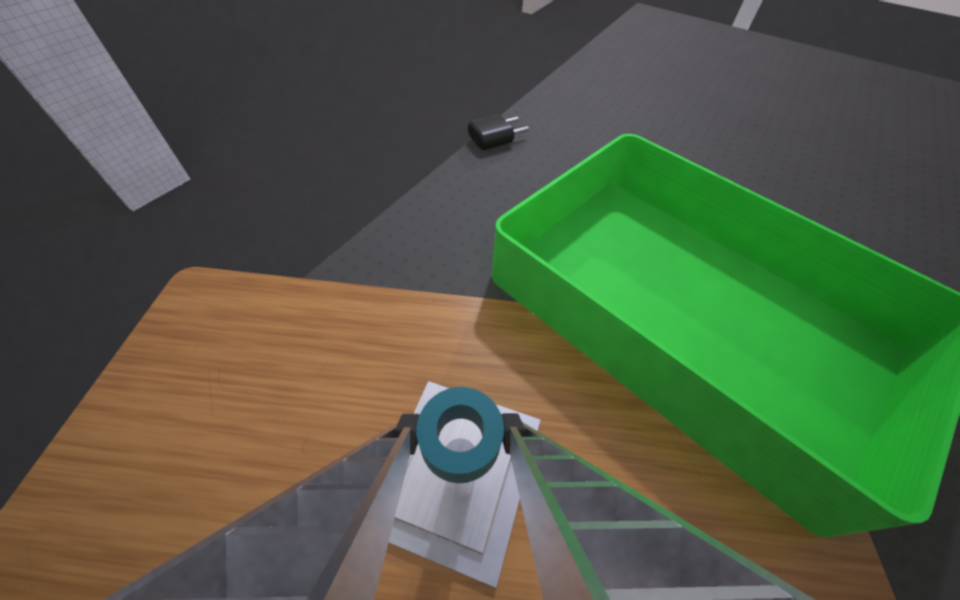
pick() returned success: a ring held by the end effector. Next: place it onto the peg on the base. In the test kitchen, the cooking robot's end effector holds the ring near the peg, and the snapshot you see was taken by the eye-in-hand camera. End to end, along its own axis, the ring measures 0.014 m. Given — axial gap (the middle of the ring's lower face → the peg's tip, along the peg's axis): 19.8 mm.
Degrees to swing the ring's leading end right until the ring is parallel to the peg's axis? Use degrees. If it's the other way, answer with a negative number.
0.0
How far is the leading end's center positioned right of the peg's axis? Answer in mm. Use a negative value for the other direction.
0.3
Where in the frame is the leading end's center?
(460, 440)
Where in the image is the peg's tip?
(460, 455)
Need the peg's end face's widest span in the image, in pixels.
35 px
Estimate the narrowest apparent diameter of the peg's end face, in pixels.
34 px
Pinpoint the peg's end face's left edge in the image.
(443, 456)
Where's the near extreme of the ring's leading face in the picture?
(461, 483)
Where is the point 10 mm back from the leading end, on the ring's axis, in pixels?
(460, 431)
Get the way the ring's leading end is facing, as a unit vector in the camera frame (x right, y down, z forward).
[-0.03, 0.59, 0.81]
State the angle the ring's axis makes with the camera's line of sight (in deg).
17.1 deg
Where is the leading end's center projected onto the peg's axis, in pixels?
(459, 440)
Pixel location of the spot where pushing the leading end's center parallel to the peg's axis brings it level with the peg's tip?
(460, 455)
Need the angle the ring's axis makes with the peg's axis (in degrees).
0.0 deg
